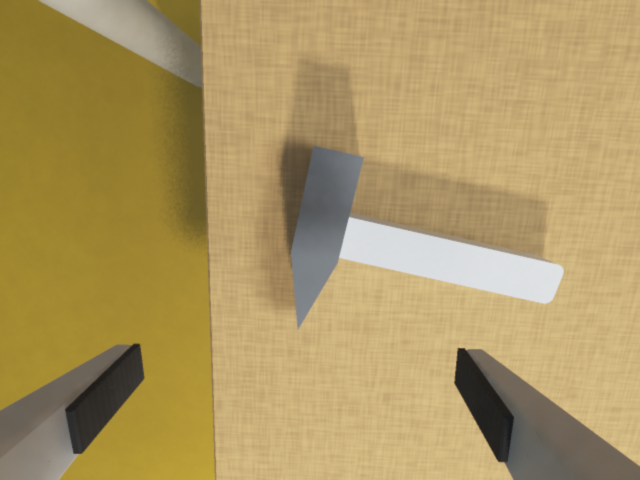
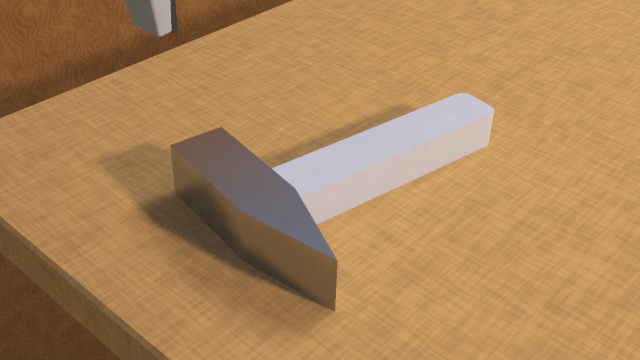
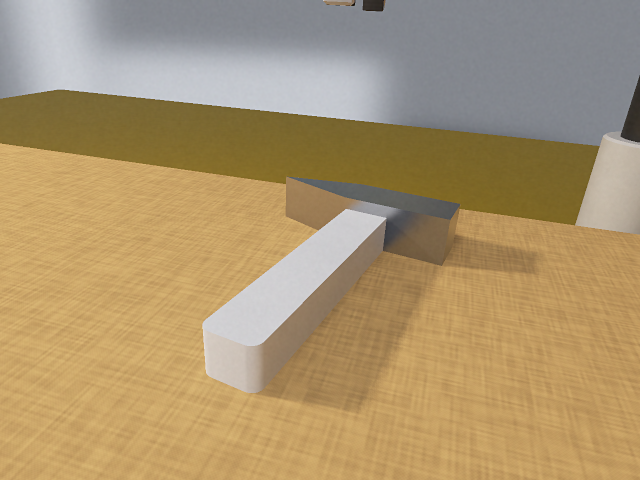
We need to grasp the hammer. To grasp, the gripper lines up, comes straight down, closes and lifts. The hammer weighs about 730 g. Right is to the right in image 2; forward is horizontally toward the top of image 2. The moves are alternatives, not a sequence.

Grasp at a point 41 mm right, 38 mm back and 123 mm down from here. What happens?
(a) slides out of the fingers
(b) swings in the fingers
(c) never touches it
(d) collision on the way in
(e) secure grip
c

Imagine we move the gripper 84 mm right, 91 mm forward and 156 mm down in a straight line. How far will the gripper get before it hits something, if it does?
About 148 mm

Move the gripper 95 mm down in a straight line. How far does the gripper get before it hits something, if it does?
All the way
